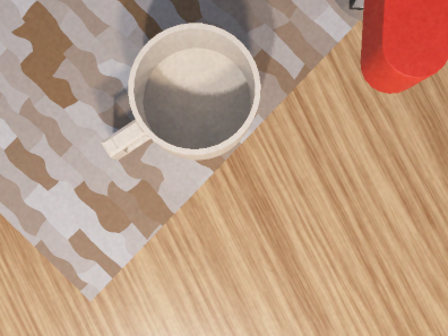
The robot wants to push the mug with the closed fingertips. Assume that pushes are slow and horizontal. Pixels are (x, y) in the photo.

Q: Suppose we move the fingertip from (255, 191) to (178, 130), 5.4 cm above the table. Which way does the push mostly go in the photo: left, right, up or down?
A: left

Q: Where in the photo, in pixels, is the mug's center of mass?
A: (189, 101)

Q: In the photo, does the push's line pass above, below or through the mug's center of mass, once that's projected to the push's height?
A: Below it

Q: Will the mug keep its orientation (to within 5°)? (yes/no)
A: no
